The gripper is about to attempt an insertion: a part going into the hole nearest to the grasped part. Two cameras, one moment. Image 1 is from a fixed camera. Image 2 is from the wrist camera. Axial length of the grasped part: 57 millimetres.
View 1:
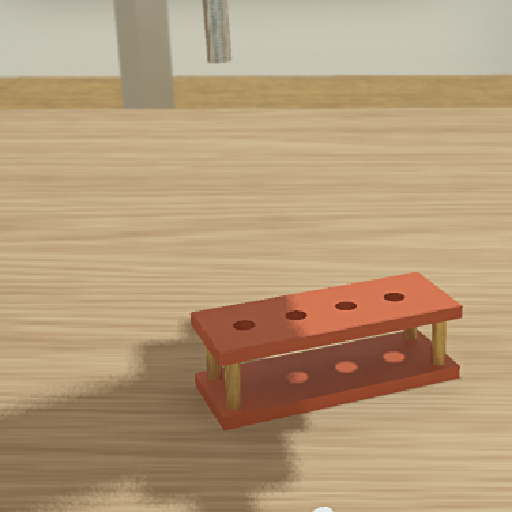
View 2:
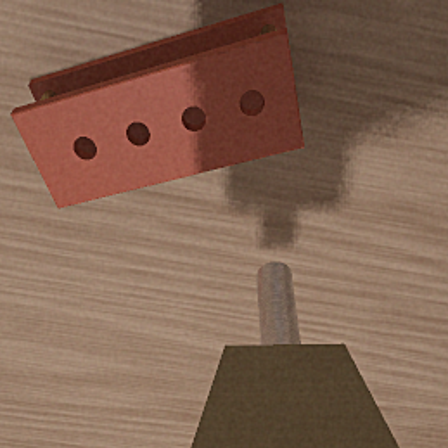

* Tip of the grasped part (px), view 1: (219, 61)
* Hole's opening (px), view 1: (244, 325)
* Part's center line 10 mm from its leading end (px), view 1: (216, 25)
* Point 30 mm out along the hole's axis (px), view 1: (239, 237)
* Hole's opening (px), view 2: (252, 103)
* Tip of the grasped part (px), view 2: (274, 276)
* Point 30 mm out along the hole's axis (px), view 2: (253, 150)
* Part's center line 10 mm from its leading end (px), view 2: (277, 309)
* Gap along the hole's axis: 84.4 mm
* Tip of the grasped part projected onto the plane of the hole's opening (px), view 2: (263, 102)
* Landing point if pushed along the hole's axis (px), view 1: (233, 326)
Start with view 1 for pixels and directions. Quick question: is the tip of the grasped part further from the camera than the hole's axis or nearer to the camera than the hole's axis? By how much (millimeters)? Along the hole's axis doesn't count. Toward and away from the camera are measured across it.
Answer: 0.4 mm nearer
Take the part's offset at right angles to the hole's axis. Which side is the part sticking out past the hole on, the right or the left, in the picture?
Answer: left
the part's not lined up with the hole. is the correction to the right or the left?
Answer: to the right
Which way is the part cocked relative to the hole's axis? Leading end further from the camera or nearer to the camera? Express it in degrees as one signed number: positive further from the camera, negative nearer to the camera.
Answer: -2
